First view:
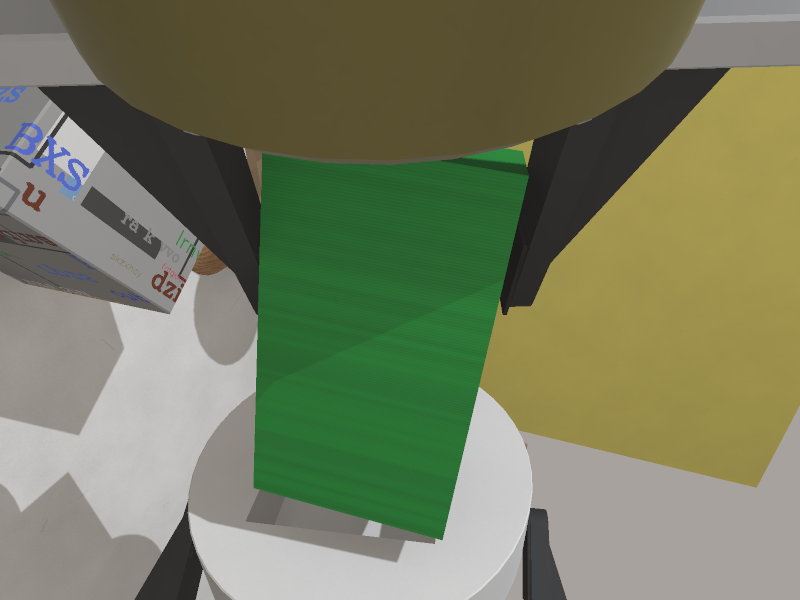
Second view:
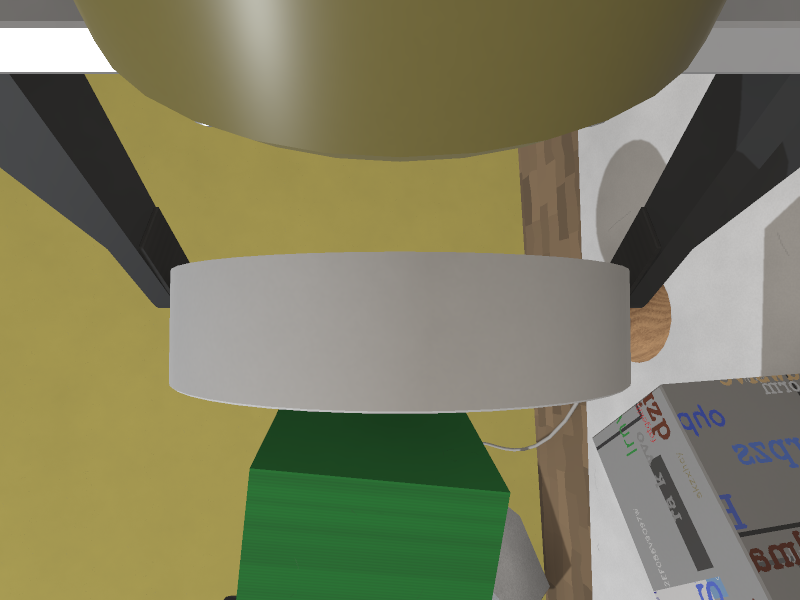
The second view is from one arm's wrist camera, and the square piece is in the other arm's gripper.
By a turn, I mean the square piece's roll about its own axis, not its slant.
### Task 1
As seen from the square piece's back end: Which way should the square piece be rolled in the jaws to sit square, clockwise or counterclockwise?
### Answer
counterclockwise
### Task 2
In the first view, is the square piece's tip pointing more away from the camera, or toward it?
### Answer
away
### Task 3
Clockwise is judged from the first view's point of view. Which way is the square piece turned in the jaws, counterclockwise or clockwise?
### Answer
clockwise
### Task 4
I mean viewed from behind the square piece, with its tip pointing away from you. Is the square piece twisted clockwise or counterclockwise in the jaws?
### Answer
clockwise
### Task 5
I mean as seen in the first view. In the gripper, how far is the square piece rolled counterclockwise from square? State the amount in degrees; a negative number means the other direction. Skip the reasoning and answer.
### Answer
-13
